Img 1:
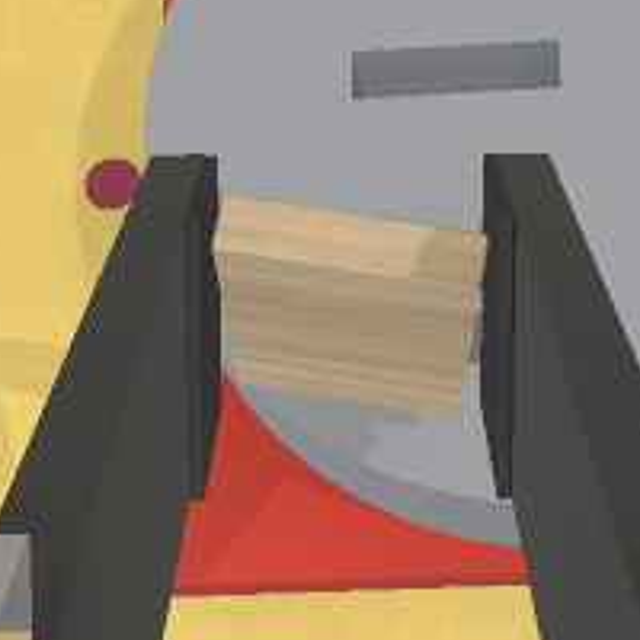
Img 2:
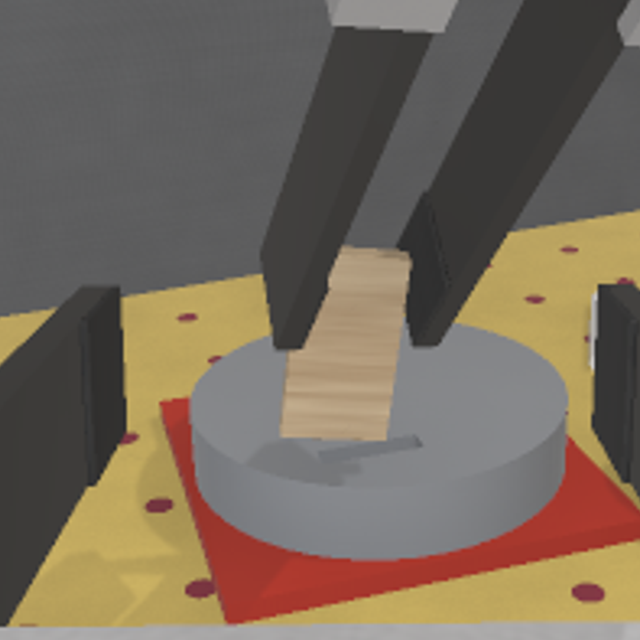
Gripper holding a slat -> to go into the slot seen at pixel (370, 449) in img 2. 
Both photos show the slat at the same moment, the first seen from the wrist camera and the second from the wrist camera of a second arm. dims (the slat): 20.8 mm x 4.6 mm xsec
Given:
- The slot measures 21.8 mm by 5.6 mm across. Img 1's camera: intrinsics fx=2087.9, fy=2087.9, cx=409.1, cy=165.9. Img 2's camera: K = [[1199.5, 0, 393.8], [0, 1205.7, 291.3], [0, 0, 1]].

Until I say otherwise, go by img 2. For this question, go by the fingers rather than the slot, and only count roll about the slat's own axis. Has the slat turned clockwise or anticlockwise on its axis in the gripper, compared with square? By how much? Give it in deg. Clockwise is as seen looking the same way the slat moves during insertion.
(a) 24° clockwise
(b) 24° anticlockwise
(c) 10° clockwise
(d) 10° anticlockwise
c
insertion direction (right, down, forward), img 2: [0.01, 0.93, 0.37]
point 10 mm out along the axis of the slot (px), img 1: (452, 301)
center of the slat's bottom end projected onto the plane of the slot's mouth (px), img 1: (362, 407)
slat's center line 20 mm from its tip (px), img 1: (351, 313)
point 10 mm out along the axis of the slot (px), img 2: (369, 406)
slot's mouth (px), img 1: (461, 337)
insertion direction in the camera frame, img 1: [0.10, 0.42, 0.90]
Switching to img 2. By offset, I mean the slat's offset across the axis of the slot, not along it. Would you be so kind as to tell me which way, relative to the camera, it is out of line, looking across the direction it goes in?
Toward the camera
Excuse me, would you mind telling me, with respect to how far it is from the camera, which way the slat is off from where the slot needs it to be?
Too near the camera
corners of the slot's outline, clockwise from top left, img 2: (316, 451), (415, 434), (424, 446), (323, 464)
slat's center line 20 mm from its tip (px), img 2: (343, 342)
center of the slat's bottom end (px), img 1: (351, 377)
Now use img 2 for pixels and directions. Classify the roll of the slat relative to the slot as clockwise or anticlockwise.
clockwise
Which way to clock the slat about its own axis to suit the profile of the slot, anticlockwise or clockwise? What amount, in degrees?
10° anticlockwise
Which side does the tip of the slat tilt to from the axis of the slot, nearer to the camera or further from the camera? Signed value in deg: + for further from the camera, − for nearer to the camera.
+1
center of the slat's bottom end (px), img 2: (332, 433)
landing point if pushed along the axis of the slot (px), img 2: (333, 472)
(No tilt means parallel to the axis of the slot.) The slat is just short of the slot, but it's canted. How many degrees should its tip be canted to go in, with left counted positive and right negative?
-8°
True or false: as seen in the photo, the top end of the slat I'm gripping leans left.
False
